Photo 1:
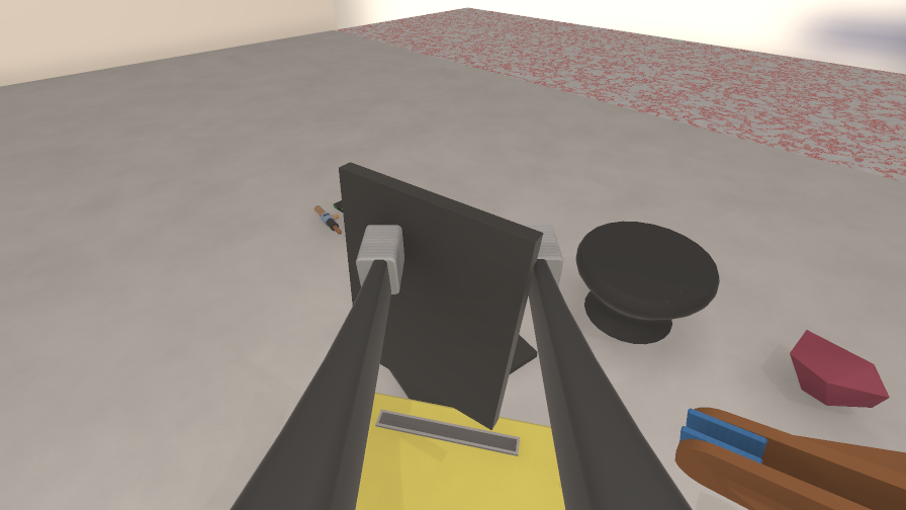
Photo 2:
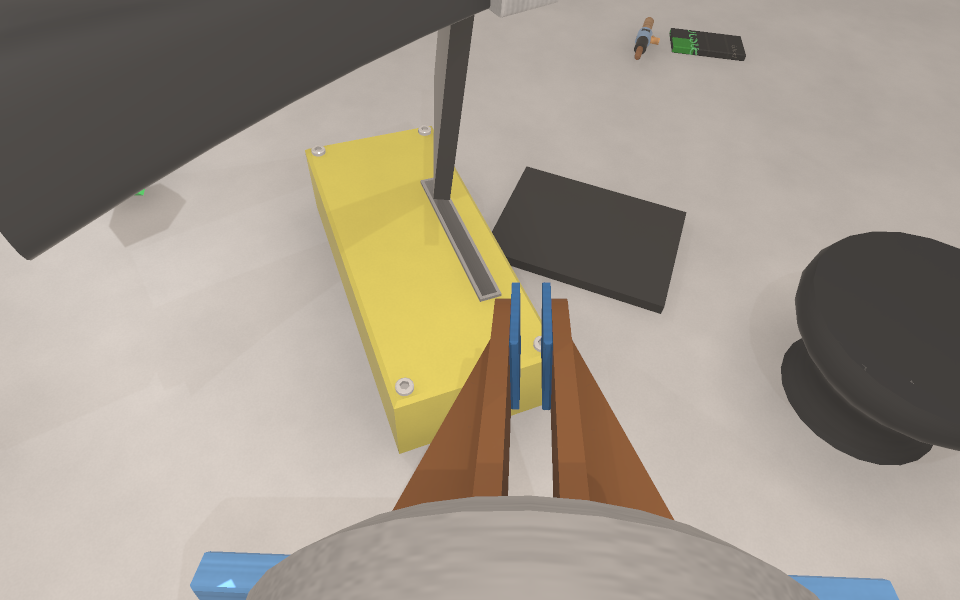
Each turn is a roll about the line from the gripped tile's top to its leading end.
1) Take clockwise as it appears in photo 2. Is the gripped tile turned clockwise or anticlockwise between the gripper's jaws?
clockwise
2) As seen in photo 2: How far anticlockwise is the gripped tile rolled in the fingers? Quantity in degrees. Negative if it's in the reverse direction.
-31
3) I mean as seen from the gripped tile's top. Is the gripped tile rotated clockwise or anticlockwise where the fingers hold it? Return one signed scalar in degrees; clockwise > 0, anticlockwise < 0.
31
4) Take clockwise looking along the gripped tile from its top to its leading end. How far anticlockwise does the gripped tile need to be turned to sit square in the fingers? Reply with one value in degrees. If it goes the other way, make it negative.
31
